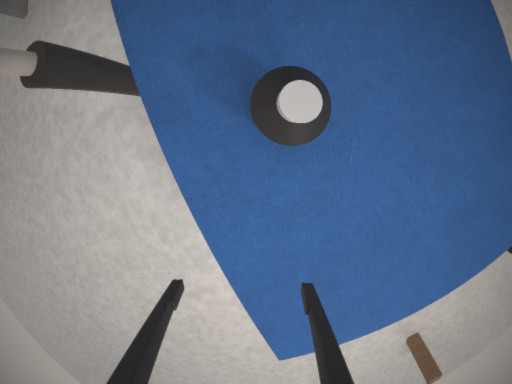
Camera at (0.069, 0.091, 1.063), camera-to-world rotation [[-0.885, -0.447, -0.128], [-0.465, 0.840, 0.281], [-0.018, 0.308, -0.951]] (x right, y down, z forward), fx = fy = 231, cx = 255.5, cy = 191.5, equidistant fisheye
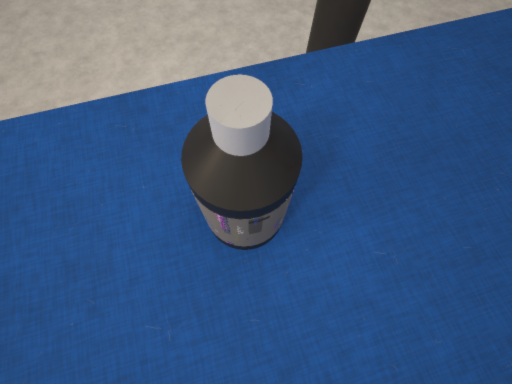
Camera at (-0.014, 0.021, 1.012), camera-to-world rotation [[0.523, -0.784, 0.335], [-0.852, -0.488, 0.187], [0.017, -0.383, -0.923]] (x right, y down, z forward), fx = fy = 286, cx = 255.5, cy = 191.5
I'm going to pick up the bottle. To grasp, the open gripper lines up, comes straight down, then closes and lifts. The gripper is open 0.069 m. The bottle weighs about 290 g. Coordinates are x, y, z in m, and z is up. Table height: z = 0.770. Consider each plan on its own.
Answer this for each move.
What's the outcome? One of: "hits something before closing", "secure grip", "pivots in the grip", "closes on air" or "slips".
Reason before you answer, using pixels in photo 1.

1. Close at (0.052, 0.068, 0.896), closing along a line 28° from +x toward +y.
Open fingertips: (247, 103) and (341, 106)
Their height above the table: 0.126 m
Way in: clear.
The fingers overlap it by 0.021 m from their tips.
Width at the pads: 0.027 m
Once gripped, the pads press on it head-on.
Weight: about 290 g
Center of mass: (286, 107), 0.001 m horizontally from the middle of where it's gripped
The pads can hold that.
Answer: secure grip

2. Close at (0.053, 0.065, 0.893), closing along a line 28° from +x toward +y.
Open fingertips: (248, 99) and (341, 103)
Their height above the table: 0.123 m
Way in: clear.
The fingers overlap it by 0.023 m from their tips.
Width at the pads: 0.027 m
Once gripped, the pads press on it head-on.
Weight: about 290 g
Center of mass: (286, 107), 0.003 m horizontally from the middle of where it's gripped
The pads can hold that.
Answer: secure grip
